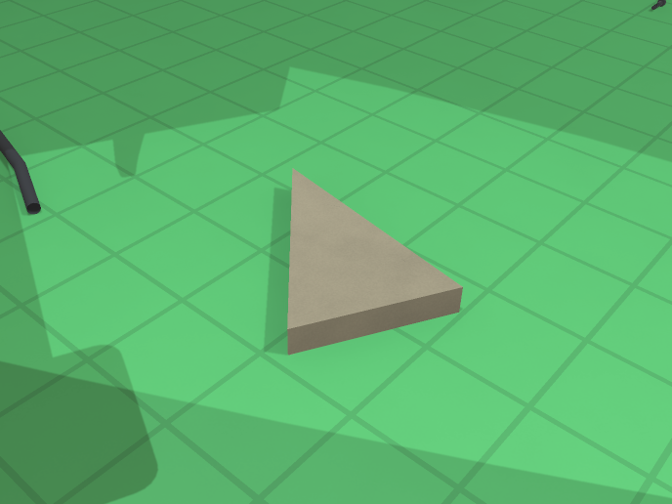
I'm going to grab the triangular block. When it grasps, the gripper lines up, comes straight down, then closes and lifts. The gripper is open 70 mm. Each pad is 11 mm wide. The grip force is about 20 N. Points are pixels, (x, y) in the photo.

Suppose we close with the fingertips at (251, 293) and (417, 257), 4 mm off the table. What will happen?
It's held firmly, and lifts cleanly.
